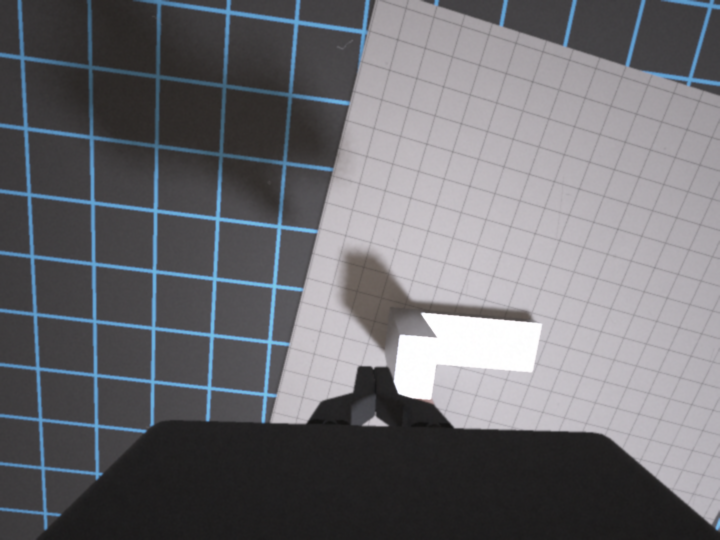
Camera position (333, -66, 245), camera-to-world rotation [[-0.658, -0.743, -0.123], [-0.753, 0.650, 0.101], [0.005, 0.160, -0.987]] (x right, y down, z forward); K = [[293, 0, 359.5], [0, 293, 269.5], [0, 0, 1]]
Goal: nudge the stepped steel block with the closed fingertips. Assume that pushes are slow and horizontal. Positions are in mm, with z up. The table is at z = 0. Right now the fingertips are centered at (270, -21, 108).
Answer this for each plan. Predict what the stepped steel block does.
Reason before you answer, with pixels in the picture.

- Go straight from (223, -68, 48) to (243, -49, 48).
Center of mass: (436, 344)
Path: (462, 339) to (423, 336)
Looking along the push, its line passes 16 mm right of the center of mass.
Pushing on the right turns it counterclockwise.
Answer: It slides, and turns counterclockwise by about 10° (seen from above).
